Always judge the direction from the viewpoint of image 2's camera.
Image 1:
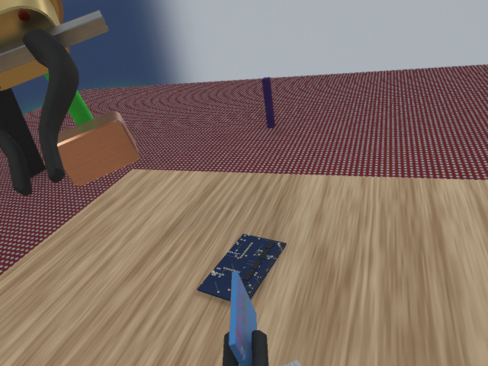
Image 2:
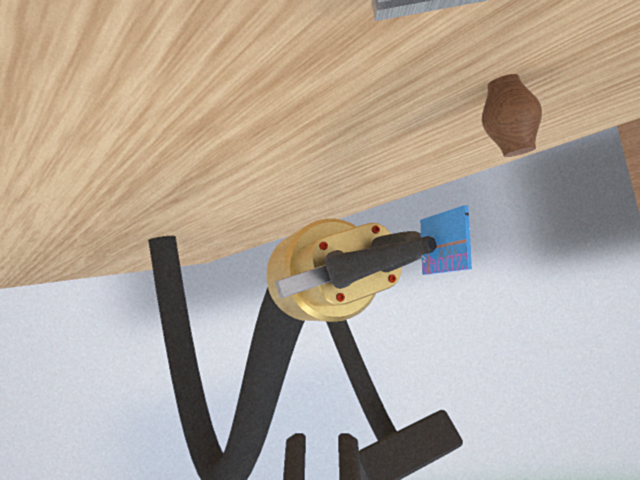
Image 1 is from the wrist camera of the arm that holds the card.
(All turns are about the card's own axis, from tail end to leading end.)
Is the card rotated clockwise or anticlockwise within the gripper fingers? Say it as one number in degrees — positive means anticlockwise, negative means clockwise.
-18
